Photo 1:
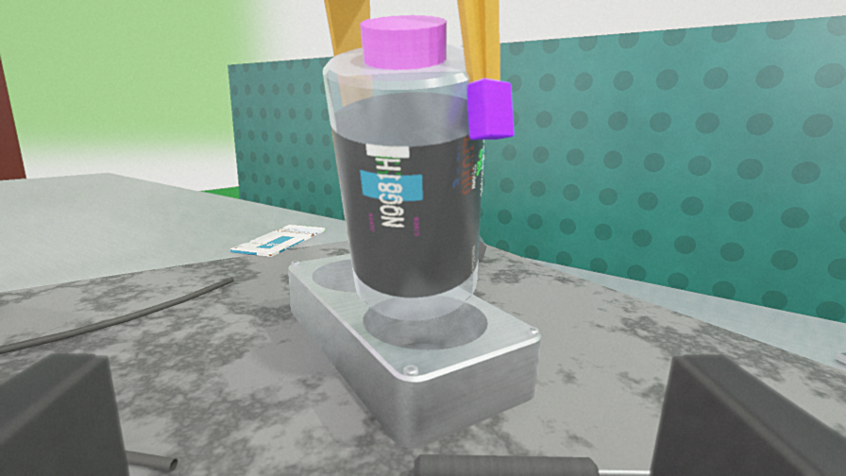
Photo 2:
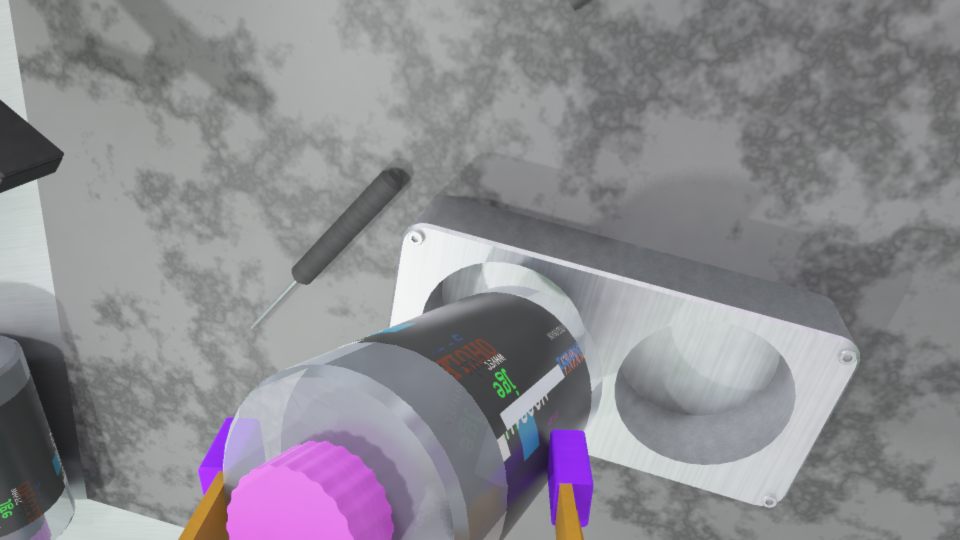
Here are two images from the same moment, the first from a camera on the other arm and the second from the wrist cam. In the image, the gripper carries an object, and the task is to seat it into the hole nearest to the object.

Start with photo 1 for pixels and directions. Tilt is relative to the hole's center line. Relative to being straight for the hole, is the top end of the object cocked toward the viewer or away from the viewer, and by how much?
Toward the viewer, 20°
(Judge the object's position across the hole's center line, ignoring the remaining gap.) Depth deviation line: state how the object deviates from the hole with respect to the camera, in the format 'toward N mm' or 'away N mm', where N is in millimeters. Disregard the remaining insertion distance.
away 7.4 mm
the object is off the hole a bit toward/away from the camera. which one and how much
away, 7.4 mm
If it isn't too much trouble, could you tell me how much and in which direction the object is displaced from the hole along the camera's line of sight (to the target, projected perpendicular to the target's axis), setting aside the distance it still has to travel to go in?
7.4 mm away from the camera
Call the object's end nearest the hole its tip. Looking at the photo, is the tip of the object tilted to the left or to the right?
To the right.
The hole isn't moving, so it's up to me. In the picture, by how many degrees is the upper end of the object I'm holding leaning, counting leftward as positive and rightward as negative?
3°
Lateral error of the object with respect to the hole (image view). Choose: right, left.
Left
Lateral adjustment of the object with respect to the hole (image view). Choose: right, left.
Right
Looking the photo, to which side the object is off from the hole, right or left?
Left
